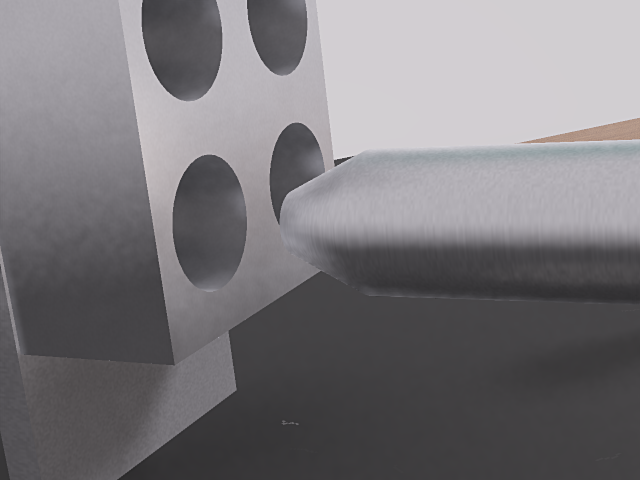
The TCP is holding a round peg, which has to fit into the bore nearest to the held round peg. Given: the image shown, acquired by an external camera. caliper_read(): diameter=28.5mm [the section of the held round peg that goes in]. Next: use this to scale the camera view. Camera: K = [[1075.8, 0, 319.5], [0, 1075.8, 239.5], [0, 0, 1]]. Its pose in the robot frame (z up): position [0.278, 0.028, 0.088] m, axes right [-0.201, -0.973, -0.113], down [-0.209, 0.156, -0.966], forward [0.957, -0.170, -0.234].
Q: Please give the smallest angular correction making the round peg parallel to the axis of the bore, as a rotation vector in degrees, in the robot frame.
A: [0, 0, 0]
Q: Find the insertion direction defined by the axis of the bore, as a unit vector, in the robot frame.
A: [0.62, 0.79, 0.00]
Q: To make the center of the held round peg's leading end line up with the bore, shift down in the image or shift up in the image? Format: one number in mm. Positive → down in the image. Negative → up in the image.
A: 0.1
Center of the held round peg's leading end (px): x=295, y=222
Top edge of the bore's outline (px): x=211, y=154
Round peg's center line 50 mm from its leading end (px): x=540, y=222
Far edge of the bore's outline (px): x=246, y=222
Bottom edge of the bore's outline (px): x=211, y=291
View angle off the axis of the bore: 57°
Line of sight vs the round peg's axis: 62°
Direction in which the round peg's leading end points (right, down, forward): [-0.89, -0.01, 0.46]
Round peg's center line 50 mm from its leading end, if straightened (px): x=540, y=222
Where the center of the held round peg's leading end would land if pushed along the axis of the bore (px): x=211, y=222
